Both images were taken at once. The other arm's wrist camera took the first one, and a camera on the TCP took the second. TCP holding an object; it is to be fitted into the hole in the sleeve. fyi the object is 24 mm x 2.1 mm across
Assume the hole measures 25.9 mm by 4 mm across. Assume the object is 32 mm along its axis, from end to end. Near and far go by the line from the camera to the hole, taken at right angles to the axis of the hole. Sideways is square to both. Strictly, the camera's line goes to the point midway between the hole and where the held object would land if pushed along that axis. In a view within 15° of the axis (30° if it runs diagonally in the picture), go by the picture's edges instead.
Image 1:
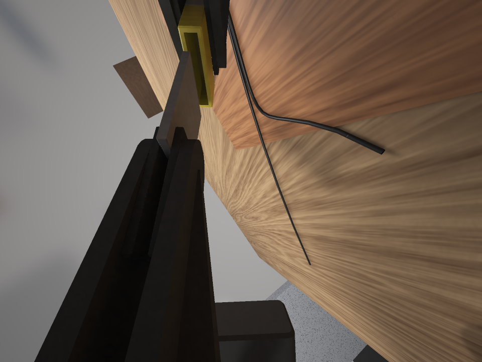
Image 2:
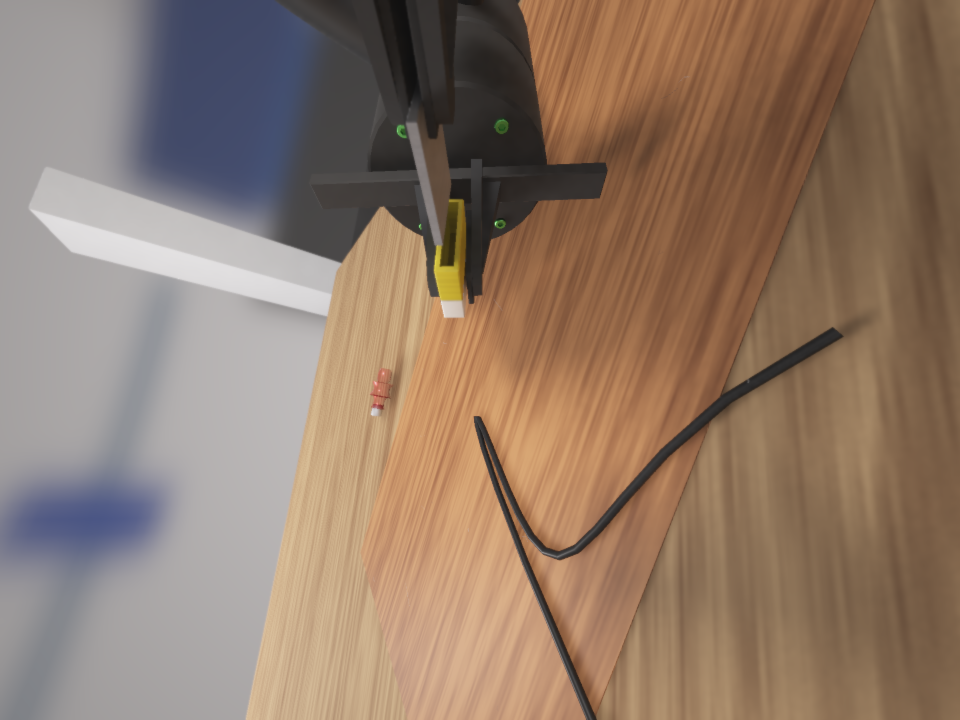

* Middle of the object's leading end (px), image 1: (193, 88)
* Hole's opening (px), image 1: (198, 75)
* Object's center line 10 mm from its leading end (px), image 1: (189, 109)
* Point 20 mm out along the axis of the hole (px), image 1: (191, 115)
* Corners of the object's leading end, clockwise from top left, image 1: (182, 50), (190, 51), (201, 116), (196, 115)
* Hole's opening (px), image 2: (449, 232)
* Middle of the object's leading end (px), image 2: (443, 213)
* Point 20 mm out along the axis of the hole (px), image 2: (440, 171)
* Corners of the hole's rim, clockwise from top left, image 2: (445, 202), (458, 201), (453, 266), (439, 266)
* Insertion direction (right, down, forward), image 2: [0.04, 0.45, 0.89]
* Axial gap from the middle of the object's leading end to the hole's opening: 7.2 mm
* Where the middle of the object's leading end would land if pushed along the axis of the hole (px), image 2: (446, 233)
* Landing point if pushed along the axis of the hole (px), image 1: (196, 75)
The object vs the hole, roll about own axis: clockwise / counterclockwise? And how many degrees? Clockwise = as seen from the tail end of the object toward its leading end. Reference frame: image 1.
Clockwise, 2°
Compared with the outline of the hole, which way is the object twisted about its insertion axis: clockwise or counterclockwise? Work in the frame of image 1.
It's twisted clockwise.
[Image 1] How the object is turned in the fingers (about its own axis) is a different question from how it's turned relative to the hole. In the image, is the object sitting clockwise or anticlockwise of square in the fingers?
clockwise
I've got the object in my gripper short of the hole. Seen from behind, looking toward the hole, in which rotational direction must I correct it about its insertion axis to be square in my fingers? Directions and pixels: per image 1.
Counter-clockwise
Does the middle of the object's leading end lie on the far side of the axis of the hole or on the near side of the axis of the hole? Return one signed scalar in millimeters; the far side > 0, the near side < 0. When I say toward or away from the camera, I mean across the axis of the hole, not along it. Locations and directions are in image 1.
0.6
